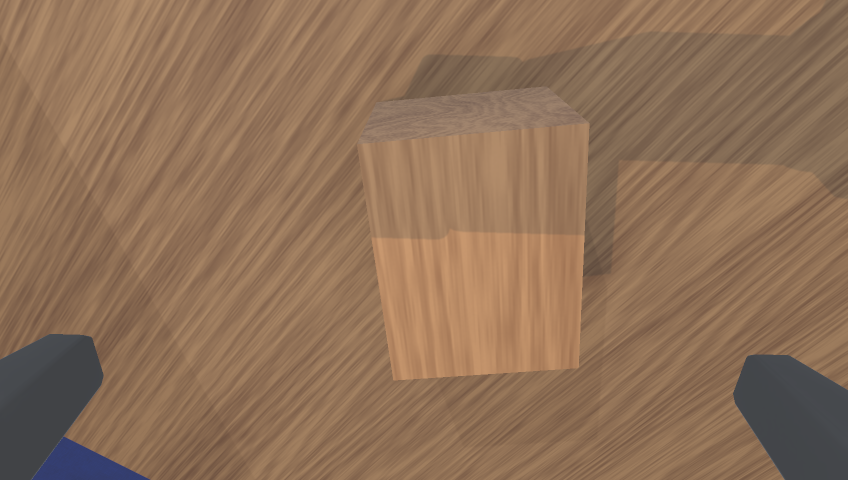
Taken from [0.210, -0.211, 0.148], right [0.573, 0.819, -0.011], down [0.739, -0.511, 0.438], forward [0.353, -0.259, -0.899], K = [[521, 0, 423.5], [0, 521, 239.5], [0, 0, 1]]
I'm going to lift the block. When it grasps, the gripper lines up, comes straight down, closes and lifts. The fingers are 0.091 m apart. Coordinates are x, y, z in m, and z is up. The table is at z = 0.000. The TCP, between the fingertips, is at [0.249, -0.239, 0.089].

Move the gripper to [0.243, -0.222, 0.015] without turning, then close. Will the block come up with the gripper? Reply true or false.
true

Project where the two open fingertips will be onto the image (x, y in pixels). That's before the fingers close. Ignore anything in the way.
[289, 125] and [643, 135]

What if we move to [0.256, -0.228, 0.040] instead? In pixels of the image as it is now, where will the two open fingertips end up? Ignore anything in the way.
[281, 214] and [683, 226]

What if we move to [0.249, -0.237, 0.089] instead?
[109, 349] and [756, 368]
